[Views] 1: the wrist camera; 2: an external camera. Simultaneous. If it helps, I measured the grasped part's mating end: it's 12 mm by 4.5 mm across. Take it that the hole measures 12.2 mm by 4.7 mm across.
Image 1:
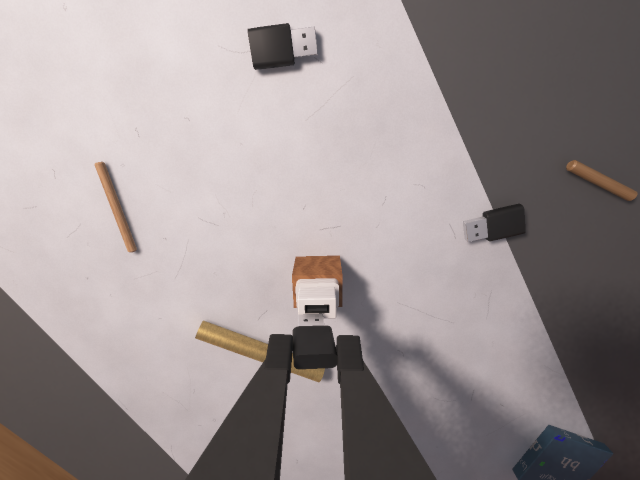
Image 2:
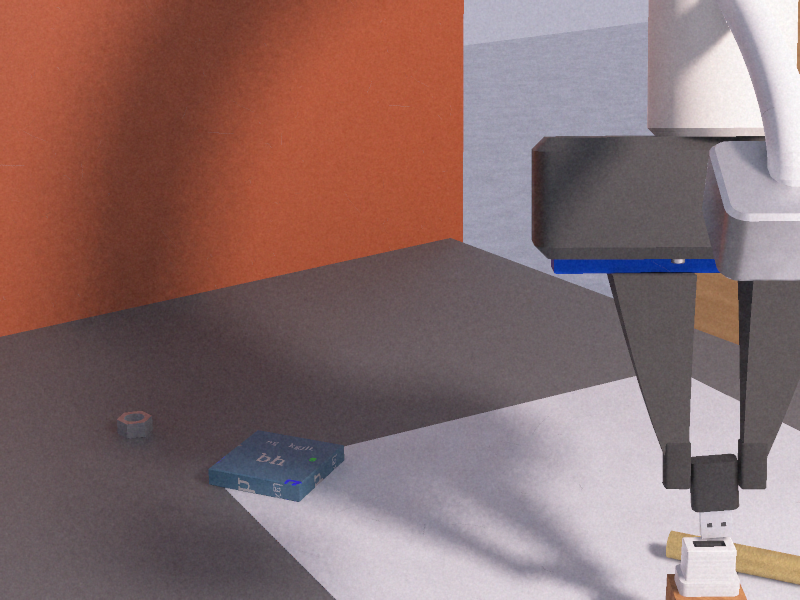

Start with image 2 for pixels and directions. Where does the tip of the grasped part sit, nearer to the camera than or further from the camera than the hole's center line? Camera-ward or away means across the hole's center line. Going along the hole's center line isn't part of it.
further

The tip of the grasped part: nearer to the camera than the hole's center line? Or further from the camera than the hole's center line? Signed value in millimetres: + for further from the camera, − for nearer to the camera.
4.4

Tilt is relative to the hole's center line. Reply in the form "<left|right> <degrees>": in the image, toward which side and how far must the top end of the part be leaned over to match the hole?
right 6

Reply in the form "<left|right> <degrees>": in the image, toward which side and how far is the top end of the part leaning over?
left 6

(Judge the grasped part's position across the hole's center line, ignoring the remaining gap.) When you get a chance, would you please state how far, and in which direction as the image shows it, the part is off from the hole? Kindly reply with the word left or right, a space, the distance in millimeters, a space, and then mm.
right 2.4 mm
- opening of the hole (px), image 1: (317, 309)
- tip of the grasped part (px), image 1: (310, 317)
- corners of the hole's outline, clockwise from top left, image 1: (304, 305), (329, 304), (329, 313), (304, 313)
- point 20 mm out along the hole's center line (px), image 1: (316, 333)
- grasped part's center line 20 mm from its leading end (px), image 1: (313, 342)
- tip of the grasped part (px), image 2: (716, 535)
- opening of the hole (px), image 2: (709, 543)
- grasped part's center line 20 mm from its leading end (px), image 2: (714, 488)
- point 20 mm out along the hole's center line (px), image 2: (712, 496)
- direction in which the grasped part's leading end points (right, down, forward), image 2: [0.11, 0.94, 0.32]
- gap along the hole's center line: 1.6 mm
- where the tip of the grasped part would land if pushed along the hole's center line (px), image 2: (716, 538)
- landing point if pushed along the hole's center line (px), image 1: (310, 315)
